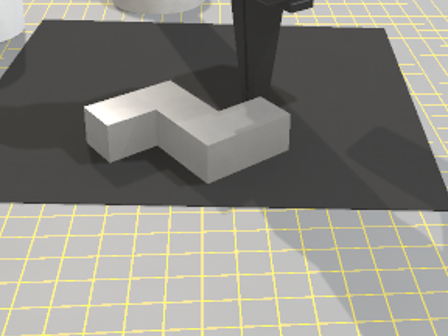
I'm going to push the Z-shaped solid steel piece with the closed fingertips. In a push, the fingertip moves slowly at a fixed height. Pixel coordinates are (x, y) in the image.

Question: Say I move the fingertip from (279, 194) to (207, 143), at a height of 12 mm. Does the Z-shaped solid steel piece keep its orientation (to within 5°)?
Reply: Yes.
